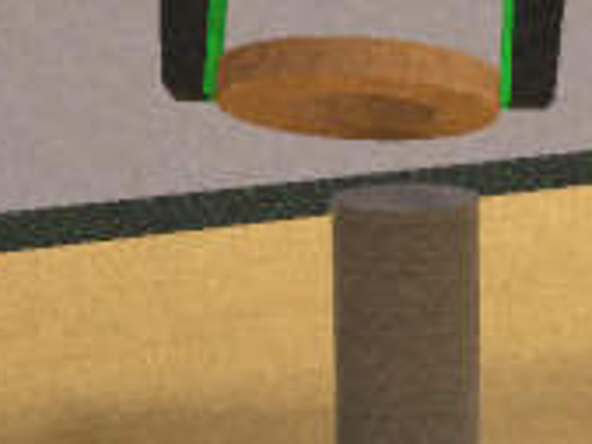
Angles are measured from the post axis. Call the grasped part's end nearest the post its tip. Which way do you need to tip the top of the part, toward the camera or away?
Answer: toward
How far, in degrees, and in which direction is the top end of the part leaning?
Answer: 3° to the right
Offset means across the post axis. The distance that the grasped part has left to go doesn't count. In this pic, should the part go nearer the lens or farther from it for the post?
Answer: Farther
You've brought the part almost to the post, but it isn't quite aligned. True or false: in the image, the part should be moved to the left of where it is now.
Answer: False
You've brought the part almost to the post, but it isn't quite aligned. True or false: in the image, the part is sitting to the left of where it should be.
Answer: True
